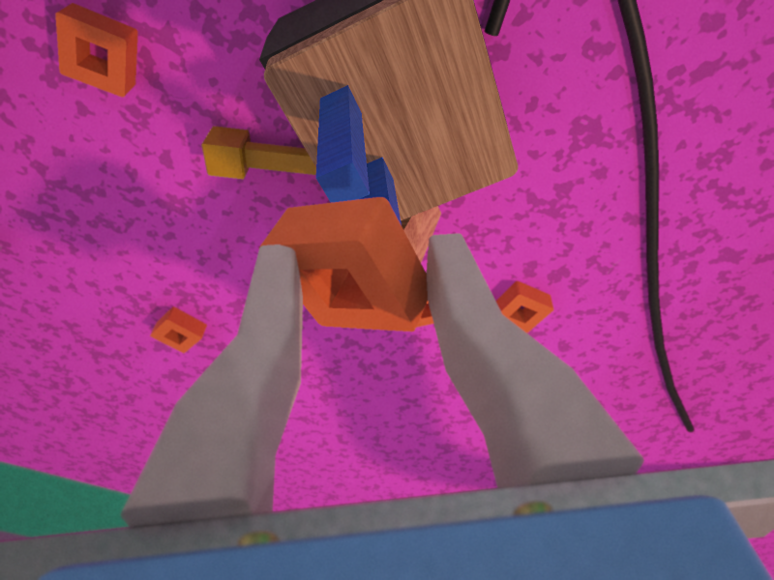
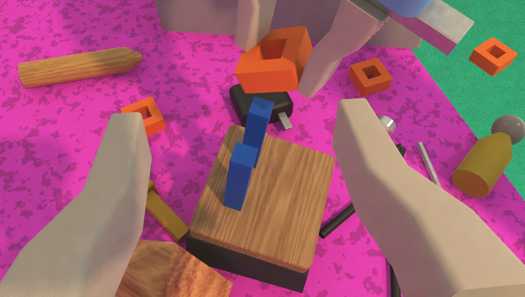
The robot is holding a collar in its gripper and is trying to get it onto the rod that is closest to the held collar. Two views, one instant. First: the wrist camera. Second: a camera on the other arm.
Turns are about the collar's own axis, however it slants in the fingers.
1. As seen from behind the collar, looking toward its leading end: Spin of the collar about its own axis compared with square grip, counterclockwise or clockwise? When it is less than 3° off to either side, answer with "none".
Counterclockwise
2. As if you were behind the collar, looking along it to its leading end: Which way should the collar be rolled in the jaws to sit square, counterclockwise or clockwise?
Clockwise
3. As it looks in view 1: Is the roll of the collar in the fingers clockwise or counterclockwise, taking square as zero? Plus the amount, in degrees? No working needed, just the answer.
Counterclockwise, 28°
